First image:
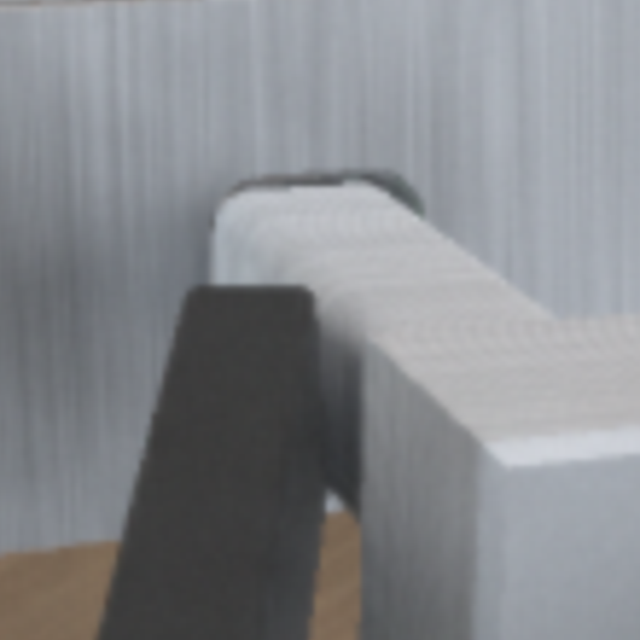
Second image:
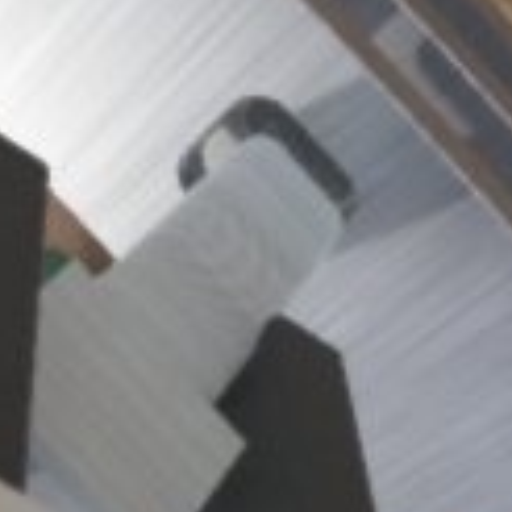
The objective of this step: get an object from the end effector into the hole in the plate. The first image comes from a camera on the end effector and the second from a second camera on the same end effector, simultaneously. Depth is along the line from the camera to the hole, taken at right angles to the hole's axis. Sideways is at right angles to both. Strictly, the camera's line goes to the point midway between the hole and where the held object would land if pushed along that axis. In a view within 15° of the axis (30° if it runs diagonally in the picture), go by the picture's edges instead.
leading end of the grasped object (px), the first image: (304, 277)
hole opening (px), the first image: (320, 284)
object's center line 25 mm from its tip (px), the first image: (414, 381)
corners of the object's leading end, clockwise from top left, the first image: (214, 192), (395, 181), (390, 359), (213, 374)
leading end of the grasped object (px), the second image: (263, 214)
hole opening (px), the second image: (265, 186)
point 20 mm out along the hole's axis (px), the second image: (182, 271)
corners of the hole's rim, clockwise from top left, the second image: (169, 172), (260, 86), (366, 201), (270, 280)
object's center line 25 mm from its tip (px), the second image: (173, 314)
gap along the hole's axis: 0.2 cm
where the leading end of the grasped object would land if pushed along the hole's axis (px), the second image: (271, 205)
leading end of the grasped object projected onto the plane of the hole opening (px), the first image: (295, 272)
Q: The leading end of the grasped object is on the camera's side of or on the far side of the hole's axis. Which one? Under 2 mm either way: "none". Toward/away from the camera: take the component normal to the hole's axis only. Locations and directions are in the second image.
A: none
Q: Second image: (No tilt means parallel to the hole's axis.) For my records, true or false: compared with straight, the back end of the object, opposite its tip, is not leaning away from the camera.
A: True
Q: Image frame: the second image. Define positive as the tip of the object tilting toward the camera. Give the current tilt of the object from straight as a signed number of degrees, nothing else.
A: -5.9
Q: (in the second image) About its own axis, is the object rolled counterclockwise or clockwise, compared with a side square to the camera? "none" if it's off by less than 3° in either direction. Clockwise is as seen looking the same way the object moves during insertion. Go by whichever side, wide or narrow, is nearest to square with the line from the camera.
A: clockwise
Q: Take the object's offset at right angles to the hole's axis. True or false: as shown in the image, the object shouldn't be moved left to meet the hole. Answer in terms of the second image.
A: False
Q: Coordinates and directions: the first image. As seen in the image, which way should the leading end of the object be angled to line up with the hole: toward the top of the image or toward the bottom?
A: bottom
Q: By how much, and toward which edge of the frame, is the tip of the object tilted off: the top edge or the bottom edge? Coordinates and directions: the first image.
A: 5.3° toward the top edge
